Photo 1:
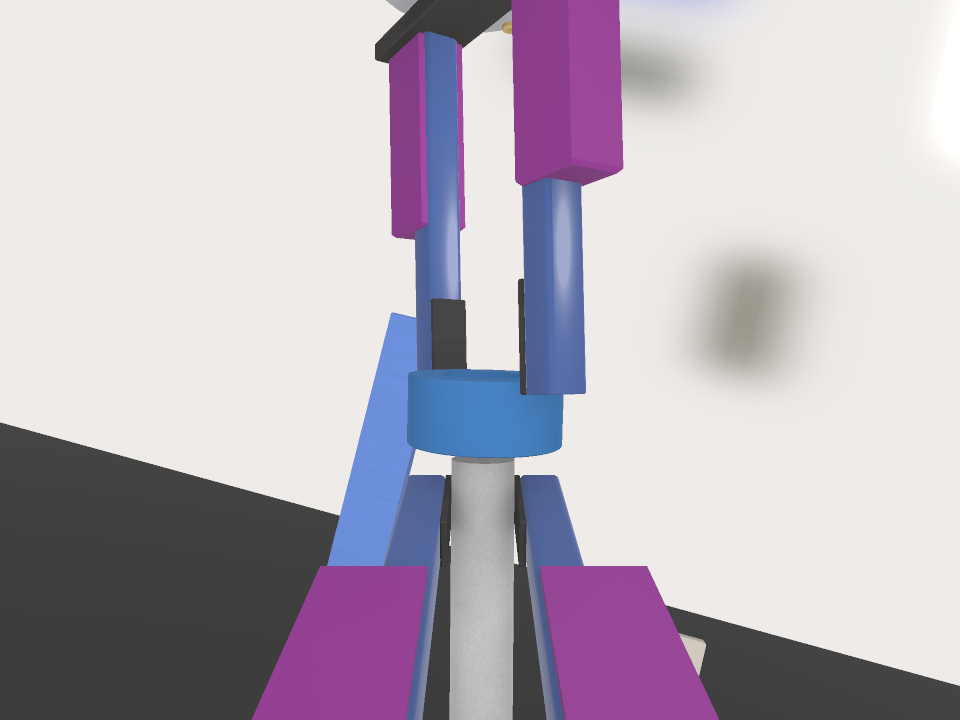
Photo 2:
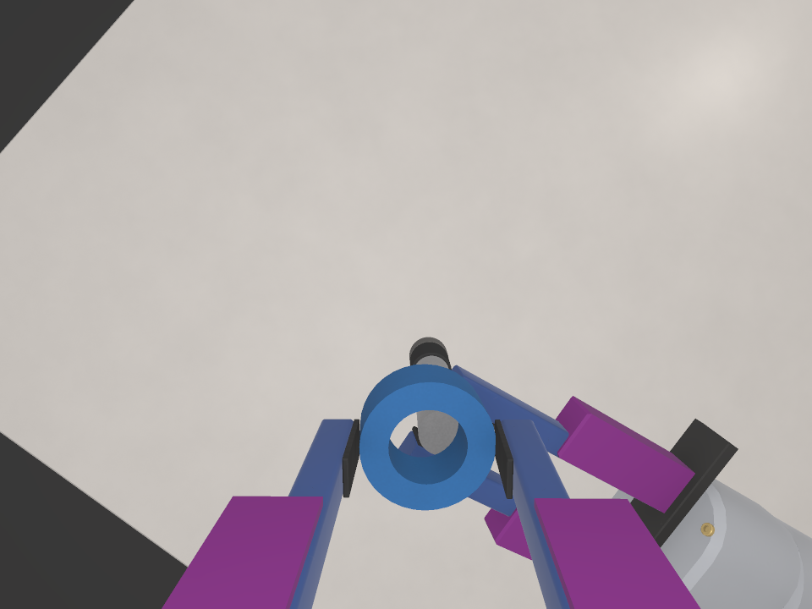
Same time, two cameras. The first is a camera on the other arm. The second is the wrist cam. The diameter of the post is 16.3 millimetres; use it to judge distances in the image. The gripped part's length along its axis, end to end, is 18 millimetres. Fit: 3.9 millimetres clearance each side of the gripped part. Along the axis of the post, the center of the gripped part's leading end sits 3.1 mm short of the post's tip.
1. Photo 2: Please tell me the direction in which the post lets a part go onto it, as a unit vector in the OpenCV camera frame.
[-0.01, -0.18, 0.98]
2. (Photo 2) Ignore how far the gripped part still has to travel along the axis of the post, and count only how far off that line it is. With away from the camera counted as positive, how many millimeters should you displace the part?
6 mm
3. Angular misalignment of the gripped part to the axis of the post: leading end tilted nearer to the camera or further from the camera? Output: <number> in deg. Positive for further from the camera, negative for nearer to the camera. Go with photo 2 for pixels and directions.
-1
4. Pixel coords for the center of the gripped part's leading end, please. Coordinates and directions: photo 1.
(484,442)
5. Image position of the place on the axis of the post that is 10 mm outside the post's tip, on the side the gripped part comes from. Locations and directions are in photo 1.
(483,420)
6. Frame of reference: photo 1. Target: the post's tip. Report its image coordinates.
(483,458)
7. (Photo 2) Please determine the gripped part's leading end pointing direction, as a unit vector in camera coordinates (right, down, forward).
[-0.06, -0.19, 0.98]
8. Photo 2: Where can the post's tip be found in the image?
(442,433)
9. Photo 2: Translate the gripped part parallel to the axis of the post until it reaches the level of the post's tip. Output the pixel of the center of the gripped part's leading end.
(422,420)
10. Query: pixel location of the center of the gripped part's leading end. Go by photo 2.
(422,423)
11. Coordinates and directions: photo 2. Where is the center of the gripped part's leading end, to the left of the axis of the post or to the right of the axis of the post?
left
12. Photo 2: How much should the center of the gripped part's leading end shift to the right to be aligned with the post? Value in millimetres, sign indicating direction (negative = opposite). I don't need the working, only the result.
6
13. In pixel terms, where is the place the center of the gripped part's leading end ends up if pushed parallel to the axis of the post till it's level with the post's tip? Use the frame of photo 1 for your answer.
(484,454)
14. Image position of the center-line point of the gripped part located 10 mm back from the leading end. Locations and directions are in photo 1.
(485,406)
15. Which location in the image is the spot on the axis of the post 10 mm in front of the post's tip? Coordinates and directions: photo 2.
(444,445)
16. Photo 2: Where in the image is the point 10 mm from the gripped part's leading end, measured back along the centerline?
(425,436)
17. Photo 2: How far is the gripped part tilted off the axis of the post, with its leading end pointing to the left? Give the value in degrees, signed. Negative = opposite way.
3
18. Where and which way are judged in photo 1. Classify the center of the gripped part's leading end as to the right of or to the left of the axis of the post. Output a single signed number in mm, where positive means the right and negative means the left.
0
